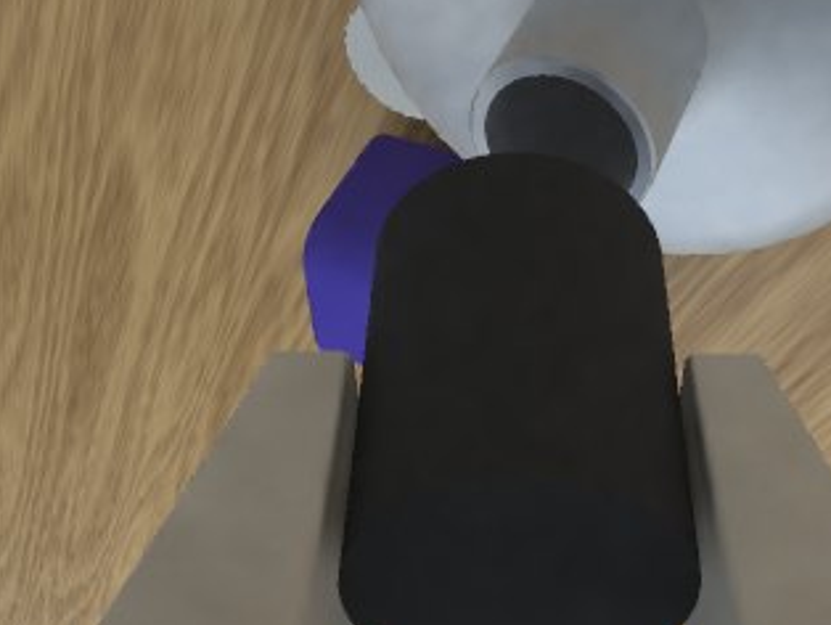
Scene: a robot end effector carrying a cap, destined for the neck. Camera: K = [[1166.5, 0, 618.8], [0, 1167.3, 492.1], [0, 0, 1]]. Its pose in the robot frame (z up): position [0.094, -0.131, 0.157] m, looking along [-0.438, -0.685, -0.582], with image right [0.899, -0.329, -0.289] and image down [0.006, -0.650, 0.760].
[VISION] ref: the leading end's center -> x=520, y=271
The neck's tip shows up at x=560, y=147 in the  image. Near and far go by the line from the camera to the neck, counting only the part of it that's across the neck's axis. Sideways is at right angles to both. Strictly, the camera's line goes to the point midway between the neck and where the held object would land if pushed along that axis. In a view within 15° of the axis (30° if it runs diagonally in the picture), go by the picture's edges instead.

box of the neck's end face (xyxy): [468, 57, 654, 227]
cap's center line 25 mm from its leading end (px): x=521, y=565
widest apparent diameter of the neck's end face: 200 px
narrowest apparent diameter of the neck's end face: 152 px
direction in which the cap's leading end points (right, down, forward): [-0.06, -0.78, 0.63]
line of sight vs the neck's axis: 41°
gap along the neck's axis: 10.6 mm
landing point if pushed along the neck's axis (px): x=568, y=179
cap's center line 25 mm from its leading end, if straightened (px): x=372, y=556
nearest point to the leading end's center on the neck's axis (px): x=510, y=239
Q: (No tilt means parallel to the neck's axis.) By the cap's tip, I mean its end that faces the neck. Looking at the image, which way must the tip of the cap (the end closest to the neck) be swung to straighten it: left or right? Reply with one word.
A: right
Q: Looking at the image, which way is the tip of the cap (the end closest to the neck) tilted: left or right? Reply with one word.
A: left
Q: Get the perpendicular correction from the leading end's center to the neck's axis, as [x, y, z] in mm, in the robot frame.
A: [0.4, 2.7, 0.0]
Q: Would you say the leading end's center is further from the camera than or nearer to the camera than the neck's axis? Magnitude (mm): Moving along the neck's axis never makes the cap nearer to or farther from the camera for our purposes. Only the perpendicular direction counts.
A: further, 2.2 mm
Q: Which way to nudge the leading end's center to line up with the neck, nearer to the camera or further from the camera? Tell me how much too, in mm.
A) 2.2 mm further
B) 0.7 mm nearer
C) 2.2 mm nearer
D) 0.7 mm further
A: C
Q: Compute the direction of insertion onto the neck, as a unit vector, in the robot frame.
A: [0.00, 0.00, -1.00]
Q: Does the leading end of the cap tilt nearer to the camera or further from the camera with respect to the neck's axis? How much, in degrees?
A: further, 10°
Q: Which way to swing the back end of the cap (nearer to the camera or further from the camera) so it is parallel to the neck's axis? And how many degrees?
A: further, 10°
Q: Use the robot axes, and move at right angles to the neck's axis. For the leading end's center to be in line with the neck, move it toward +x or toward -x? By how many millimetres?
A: +x, 0.4 mm
